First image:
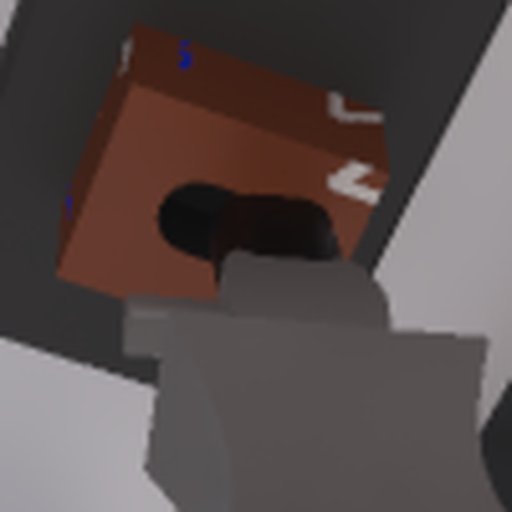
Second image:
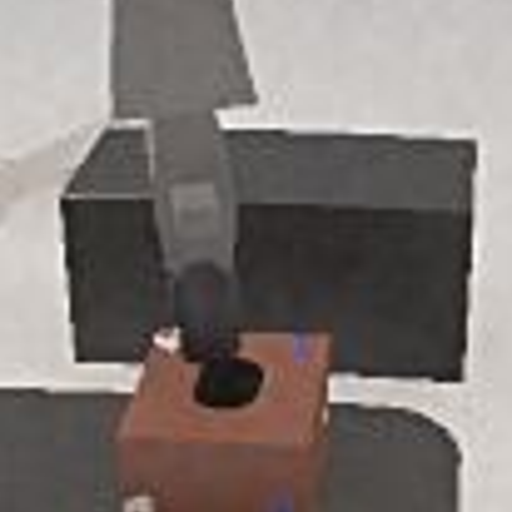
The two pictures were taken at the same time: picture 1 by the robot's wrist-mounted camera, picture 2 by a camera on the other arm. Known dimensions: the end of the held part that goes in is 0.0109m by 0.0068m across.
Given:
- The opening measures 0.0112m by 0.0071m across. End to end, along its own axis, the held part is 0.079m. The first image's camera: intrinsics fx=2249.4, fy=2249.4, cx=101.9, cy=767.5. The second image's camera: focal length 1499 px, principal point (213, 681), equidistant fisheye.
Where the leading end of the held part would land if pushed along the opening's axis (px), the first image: (269, 214)
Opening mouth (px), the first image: (219, 226)
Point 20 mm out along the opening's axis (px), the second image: (223, 211)
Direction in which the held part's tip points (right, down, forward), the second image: [0.10, 0.79, 0.60]
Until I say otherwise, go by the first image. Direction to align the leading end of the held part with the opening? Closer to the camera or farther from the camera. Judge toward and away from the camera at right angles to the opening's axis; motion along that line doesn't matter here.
Farther
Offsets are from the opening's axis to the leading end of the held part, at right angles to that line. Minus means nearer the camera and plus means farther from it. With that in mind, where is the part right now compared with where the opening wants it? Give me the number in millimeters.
-1 mm
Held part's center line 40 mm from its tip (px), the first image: (333, 480)
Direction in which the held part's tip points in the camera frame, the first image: [-0.06, -0.63, 0.77]
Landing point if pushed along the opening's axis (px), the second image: (210, 365)
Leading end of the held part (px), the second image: (209, 344)
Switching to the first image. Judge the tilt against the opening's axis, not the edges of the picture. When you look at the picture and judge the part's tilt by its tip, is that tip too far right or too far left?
The tip is too far left.
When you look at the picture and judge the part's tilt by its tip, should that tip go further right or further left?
The tip should go further right.
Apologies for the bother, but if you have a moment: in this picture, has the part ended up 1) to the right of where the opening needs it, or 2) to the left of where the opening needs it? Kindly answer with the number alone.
1
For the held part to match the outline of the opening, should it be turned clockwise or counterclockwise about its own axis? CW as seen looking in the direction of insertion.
Clockwise
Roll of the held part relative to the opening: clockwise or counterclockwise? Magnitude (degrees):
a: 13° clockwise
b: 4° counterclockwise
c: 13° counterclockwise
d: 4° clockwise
c
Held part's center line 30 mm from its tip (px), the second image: (178, 76)
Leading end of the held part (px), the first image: (270, 230)
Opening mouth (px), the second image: (228, 383)
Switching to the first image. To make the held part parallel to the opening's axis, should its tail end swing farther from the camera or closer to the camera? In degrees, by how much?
Farther, 3°
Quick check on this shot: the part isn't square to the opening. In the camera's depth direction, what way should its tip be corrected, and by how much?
Toward the camera, 3°
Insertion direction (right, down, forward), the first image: [0.02, -0.68, 0.74]
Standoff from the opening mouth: 3 mm
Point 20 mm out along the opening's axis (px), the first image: (223, 350)
